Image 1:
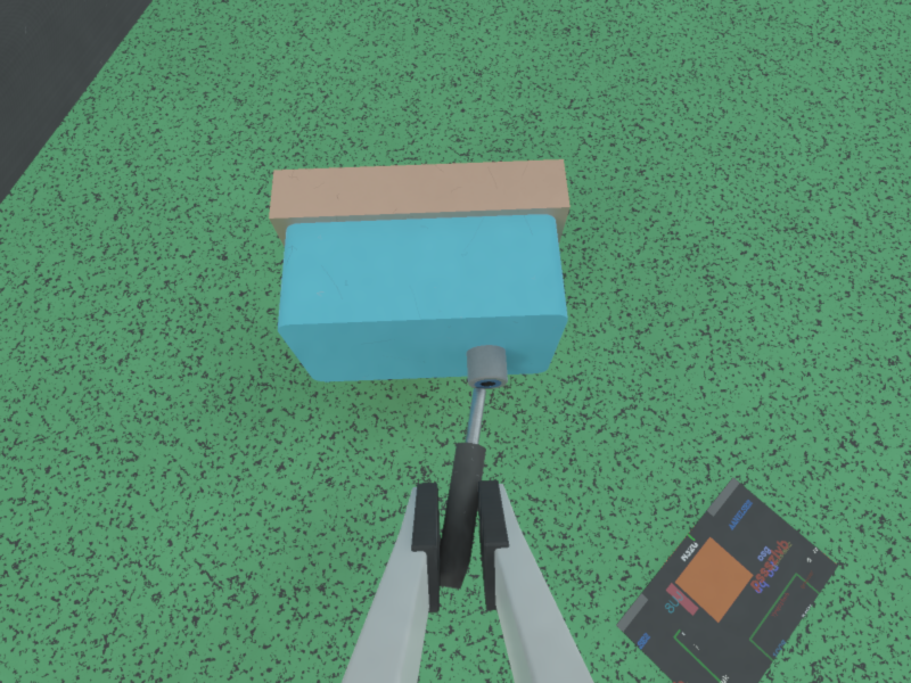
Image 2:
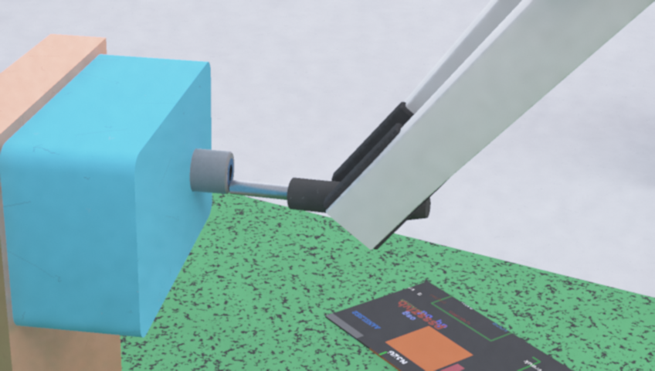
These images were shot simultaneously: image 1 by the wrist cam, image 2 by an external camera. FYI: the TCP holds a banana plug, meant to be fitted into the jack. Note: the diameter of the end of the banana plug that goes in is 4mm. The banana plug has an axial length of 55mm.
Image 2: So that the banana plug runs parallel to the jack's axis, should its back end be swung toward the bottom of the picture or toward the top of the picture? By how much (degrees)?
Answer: up, 1°
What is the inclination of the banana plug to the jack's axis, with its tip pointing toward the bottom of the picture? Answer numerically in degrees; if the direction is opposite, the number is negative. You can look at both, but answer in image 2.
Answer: -1
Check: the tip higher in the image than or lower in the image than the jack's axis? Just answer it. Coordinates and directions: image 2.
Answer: lower
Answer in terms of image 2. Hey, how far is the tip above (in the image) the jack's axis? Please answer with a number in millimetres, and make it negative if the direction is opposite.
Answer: -3.8
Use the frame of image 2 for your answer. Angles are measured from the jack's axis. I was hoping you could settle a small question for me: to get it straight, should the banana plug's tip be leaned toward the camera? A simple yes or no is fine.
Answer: Yes
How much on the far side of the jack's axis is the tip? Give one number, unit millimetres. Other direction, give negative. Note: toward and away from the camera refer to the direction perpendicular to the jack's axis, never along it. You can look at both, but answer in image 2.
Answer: -0.8
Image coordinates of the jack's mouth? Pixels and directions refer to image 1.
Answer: (487, 383)
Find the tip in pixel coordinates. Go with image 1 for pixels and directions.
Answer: (480, 388)
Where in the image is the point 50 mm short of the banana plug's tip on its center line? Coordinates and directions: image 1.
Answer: (453, 565)
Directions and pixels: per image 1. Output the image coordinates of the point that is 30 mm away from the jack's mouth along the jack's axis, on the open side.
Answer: (494, 488)
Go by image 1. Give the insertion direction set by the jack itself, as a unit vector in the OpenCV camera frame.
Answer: [-0.04, -0.92, 0.39]
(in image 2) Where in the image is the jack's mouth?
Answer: (230, 172)
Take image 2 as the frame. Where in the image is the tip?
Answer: (230, 186)
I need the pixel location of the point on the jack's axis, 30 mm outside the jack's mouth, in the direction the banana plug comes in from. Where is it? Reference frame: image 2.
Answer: (339, 181)
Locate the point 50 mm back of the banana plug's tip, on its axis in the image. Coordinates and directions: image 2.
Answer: (408, 205)
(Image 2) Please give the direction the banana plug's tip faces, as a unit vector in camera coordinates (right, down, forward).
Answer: [-0.95, -0.09, 0.30]
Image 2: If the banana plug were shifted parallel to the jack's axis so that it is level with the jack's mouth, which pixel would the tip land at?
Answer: (228, 186)
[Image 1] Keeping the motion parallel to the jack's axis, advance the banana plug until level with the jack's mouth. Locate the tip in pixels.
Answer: (480, 387)
